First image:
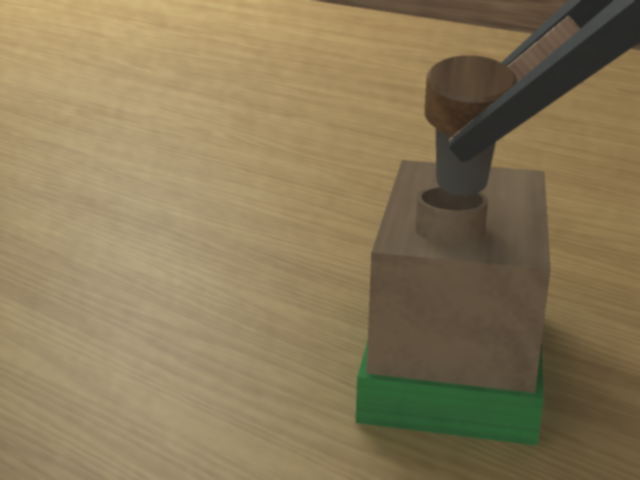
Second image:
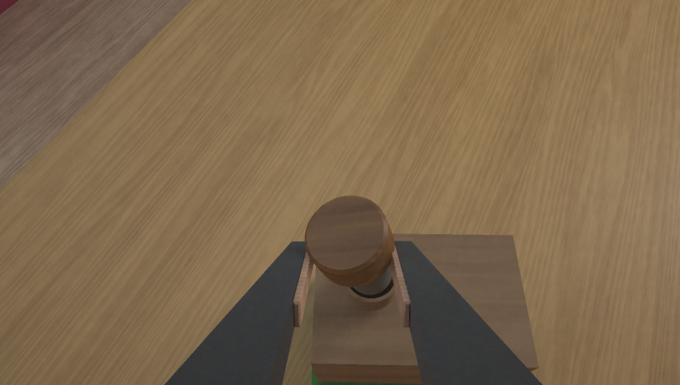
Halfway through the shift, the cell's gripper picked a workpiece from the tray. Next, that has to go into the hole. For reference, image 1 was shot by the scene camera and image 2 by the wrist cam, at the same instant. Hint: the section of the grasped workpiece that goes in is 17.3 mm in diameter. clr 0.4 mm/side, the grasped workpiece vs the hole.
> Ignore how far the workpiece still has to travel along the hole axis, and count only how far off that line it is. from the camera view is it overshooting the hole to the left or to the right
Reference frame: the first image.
to the right
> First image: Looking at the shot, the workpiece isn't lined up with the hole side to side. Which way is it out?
Right
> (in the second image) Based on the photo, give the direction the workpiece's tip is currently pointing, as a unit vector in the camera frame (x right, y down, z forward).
[0.27, 0.49, 0.83]
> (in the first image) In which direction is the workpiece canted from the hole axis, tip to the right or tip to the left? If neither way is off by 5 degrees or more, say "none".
none
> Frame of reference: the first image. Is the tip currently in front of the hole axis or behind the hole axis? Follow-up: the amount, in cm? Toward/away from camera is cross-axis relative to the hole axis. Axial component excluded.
in front, 0.03 cm
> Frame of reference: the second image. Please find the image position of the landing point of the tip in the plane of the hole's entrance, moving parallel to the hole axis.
(370, 279)
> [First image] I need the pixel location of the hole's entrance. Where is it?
(452, 198)
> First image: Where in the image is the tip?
(461, 180)
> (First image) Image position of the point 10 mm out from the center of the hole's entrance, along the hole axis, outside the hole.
(454, 166)
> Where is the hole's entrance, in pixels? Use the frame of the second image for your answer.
(370, 273)
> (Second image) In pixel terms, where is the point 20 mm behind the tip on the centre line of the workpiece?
(357, 251)
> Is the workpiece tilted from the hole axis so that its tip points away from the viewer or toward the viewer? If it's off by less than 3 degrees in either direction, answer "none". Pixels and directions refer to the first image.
away
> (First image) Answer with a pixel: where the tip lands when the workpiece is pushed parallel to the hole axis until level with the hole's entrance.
(460, 199)
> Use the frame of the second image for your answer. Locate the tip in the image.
(370, 273)
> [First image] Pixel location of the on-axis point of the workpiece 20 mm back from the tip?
(467, 121)
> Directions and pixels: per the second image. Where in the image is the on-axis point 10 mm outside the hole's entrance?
(371, 262)
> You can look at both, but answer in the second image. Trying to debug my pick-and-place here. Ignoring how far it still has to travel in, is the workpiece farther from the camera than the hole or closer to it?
Closer
